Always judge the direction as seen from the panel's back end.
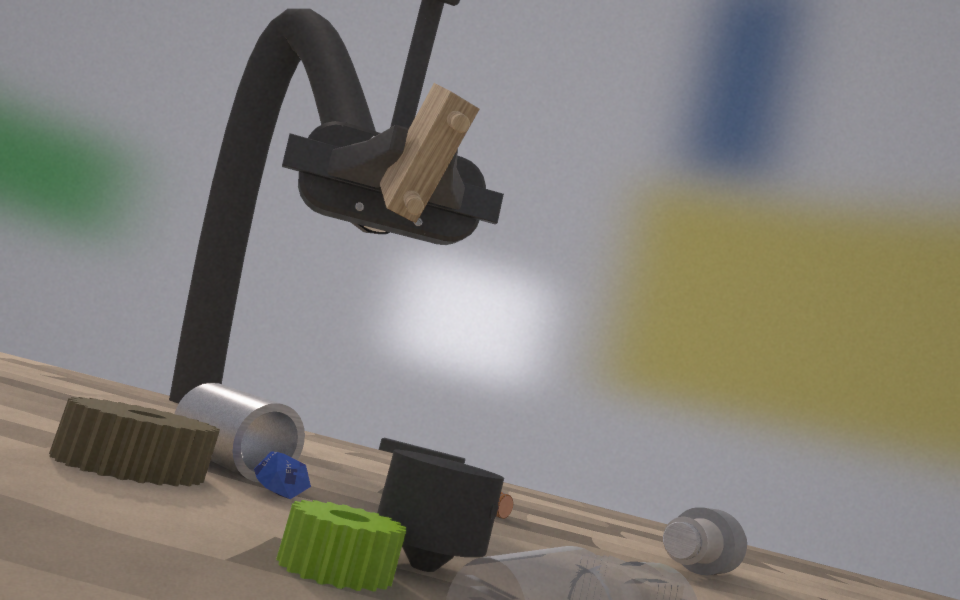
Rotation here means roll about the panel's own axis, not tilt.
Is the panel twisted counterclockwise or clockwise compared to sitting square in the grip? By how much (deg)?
13.3 degrees counterclockwise
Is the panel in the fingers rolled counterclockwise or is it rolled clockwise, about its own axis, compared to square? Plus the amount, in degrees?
13.3 degrees counterclockwise
